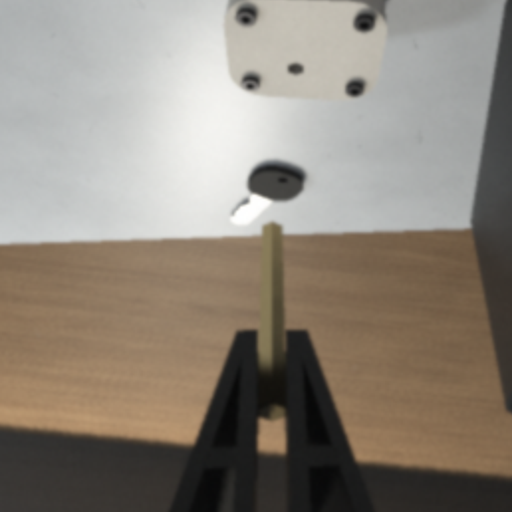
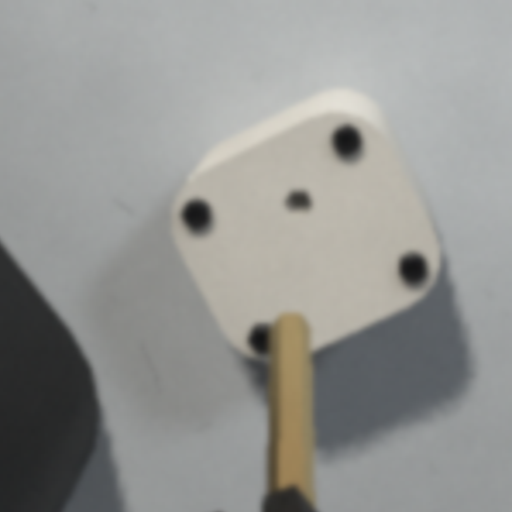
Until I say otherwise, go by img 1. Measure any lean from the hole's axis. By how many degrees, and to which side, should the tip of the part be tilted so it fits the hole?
3.9° to the right

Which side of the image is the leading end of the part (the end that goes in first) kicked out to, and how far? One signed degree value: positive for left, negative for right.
3.9°

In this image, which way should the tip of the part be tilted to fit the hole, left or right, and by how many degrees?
Right, 3.9 degrees

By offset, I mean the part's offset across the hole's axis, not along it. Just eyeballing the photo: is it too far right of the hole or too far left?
It's too far left.

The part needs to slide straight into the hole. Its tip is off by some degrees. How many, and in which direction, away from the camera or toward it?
20.1 degrees, away from the camera.

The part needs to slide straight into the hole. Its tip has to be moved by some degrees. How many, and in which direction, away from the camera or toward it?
20.1 degrees, toward the camera.

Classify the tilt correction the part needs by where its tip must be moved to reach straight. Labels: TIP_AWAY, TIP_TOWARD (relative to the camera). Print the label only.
TIP_TOWARD

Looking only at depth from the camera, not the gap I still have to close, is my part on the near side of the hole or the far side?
It's on the near side.
